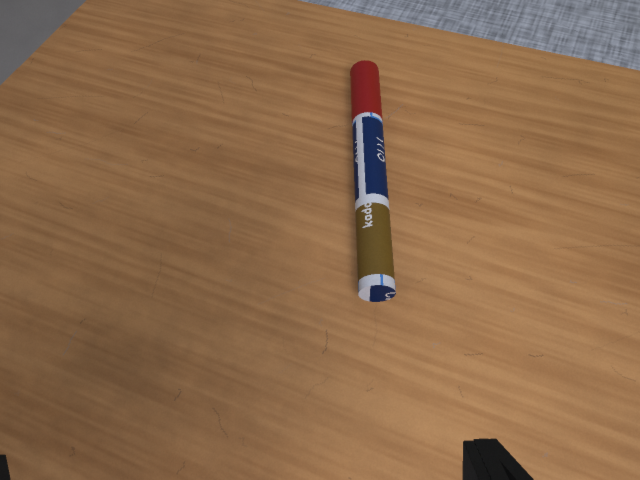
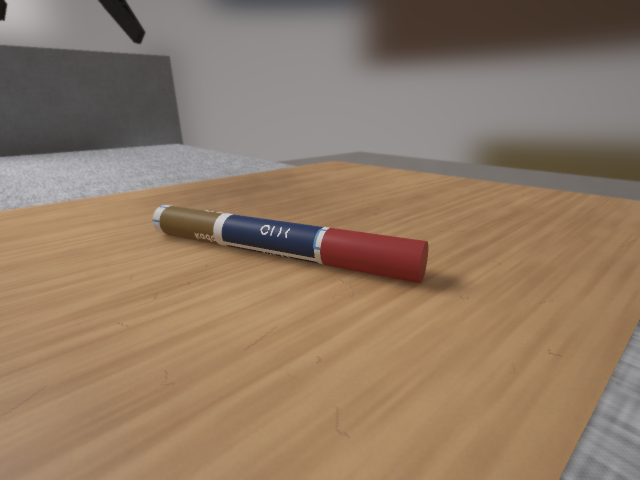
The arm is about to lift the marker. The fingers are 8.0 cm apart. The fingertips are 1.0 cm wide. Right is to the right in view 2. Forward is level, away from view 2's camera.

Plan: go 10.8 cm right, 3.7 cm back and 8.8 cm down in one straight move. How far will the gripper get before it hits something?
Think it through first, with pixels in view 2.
Path of the gripper's tip: (81, 26) to (252, 172)
Height above the table: 11.5 cm to 2.8 cm
Nothing is in the way.
Answer: All the way
